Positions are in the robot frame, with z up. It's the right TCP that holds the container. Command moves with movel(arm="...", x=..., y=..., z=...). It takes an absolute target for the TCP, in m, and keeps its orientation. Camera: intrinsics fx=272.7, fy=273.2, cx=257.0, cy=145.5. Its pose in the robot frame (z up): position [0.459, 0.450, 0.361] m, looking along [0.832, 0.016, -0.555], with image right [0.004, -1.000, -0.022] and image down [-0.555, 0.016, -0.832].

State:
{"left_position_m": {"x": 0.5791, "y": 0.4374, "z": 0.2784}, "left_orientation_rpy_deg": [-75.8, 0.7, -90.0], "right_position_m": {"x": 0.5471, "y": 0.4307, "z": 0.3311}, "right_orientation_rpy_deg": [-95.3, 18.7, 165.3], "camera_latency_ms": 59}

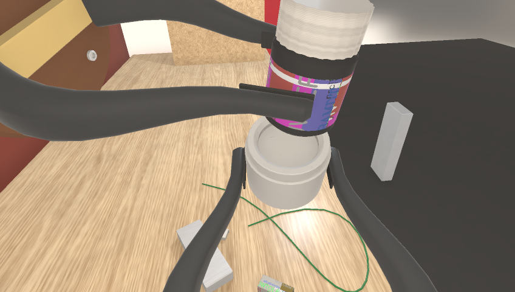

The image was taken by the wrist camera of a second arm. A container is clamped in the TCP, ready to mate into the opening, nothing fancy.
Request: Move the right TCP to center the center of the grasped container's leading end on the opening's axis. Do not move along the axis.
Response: movel(arm="right", x=0.5544, y=0.4321, z=0.3337)

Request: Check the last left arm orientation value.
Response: [-75.8, 0.7, -90.0]
